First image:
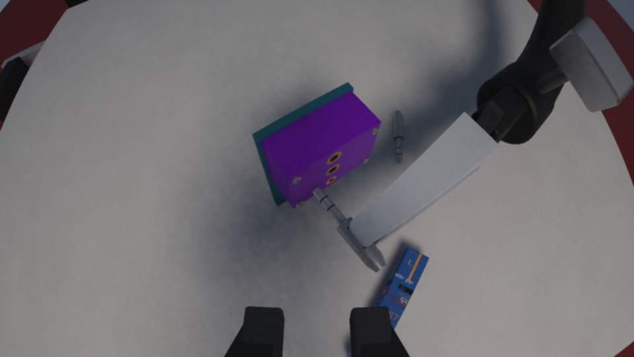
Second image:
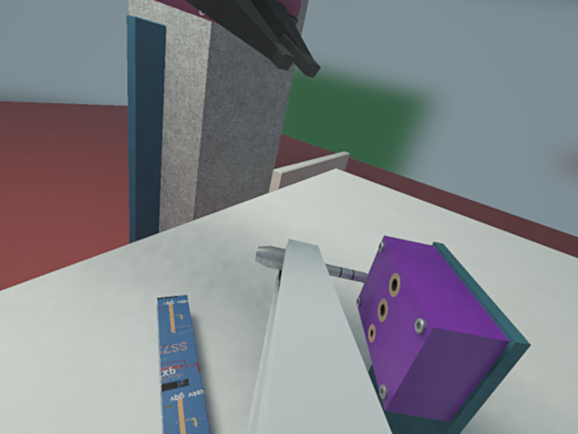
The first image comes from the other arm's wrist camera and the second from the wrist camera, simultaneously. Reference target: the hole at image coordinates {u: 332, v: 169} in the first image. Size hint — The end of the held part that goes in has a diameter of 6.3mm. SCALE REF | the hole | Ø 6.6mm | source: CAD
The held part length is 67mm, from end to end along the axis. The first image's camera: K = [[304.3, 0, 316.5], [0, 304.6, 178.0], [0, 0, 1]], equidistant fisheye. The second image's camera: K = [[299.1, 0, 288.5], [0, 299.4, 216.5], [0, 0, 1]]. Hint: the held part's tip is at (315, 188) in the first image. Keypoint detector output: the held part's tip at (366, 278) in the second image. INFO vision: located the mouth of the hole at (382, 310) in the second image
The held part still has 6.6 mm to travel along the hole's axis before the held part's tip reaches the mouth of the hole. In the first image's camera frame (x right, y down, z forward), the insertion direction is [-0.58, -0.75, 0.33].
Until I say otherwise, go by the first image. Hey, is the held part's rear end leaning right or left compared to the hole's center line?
right
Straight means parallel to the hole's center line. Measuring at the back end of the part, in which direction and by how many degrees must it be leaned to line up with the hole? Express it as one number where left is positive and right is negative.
+2°
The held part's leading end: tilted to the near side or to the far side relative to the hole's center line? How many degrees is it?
far side, 2°
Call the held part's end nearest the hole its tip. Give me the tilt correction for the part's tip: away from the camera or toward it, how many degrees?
Toward the camera, 2°
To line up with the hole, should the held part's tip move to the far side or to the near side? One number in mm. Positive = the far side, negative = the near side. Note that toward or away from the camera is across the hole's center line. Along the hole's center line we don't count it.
+10.5
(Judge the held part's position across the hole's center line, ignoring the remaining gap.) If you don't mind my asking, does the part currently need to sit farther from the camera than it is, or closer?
farther
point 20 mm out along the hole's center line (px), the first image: (350, 191)
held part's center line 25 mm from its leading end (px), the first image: (339, 217)
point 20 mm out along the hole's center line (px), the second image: (347, 303)
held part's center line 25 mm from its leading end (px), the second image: (326, 269)
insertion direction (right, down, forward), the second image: [0.98, 0.21, 0.07]
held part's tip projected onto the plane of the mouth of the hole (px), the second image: (377, 280)
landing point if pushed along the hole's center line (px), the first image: (309, 181)
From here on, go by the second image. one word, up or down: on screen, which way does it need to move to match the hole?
down
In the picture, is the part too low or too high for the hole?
It's too high in the picture.
